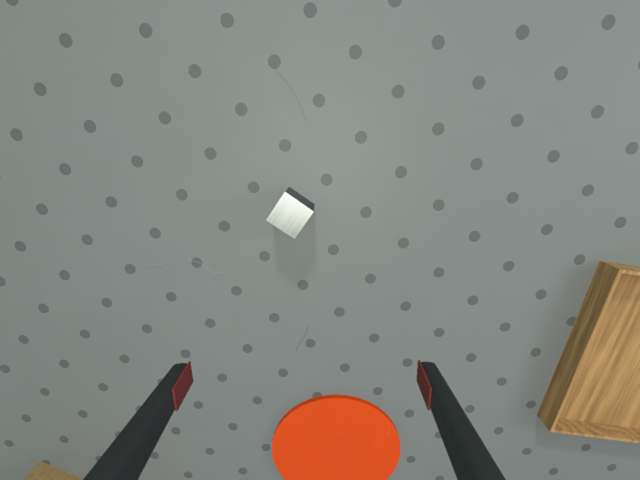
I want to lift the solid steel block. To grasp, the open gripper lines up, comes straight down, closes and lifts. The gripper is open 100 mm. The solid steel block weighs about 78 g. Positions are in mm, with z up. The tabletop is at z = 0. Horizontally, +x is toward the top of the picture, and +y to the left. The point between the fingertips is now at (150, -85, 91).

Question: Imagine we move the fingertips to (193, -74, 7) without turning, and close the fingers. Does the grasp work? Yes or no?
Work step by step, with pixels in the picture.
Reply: Open fingertips: (217, 230) and (372, 228)
Their height above the table: 7 mm
Way in: clear.
The fingers overlap it by 17 mm from their tips.
They meet a corner or a slope.
That's too steep for friction to hold.
Answer: No

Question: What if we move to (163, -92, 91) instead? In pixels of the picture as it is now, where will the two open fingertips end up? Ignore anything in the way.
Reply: (205, 346) and (436, 345)

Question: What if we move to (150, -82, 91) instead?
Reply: (185, 371) and (410, 370)

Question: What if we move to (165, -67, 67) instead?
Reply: (172, 314) and (370, 312)

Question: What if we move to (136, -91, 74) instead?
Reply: (221, 372) and (418, 371)

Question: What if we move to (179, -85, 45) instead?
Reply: (218, 272) and (398, 271)

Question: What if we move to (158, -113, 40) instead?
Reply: (271, 302) and (443, 300)

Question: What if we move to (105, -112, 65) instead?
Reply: (268, 410) and (448, 409)

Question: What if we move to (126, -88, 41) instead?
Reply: (233, 350) and (397, 349)
